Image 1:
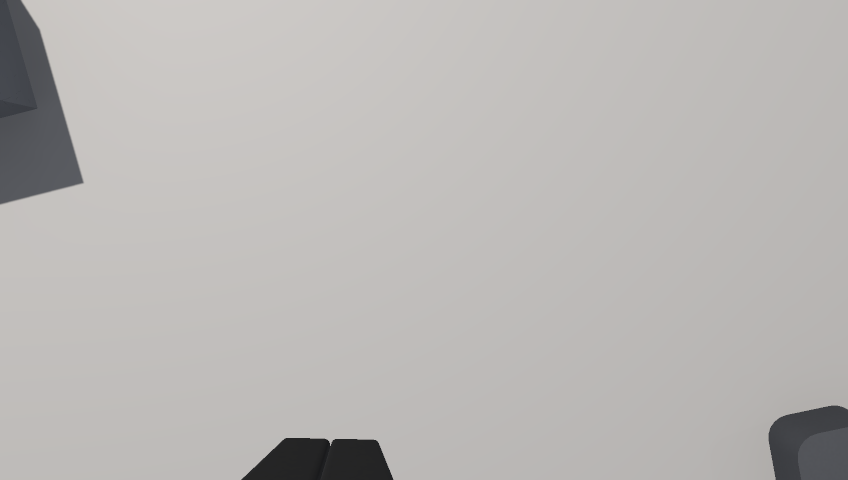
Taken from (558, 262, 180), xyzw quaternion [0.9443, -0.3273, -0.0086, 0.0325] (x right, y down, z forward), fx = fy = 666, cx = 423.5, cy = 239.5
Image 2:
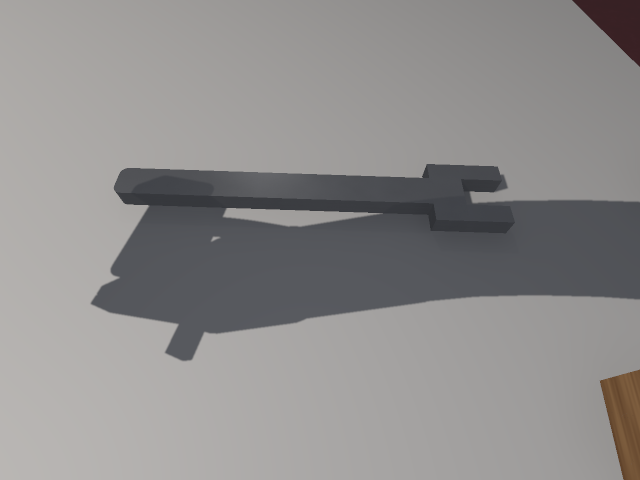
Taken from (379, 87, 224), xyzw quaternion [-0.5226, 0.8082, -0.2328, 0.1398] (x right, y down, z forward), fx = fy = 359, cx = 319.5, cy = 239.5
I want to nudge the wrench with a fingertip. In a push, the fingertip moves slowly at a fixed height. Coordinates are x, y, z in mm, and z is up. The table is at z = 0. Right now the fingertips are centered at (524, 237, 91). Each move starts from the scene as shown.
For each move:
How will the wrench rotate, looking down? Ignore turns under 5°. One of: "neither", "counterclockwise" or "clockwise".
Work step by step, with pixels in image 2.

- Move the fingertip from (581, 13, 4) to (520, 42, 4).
Center of mass: (329, 193)
Path: (296, 159) to (291, 225)
Looking along the push, its line passes 27 mm right of the center of mass.
Pushing on the right turns it counterclockwise.
Answer: counterclockwise

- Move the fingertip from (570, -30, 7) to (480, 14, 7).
Center of mass: (329, 193)
Path: (348, 150) to (350, 253)
Looking along the push, its line passes 16 mm left of the center of mass.
Pushing on the left turns it clockwise.
Answer: clockwise

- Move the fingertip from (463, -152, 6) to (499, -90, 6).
Center of mass: (329, 193)
Path: (548, 197) to (457, 189)
Looking along the push, its line passes 17 mm right of the center of mass.
The fingertip meets that side 72° from head-on, so it slides along it, and the force ends up near the center of mass.
Answer: neither

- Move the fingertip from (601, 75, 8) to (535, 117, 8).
Center of mass: (329, 193)
Path: (215, 160) to (183, 243)
Looking along the push, its line passes 95 mm right of the center of mass.
Pushing on the right turns it counterclockwise.
Answer: counterclockwise

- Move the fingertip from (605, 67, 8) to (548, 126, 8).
Center of mass: (329, 193)
Path: (223, 154) to (166, 233)
Looking along the push, its line passes 94 mm right of the center of mass.
Pushing on the right turns it counterclockwise.
Answer: counterclockwise
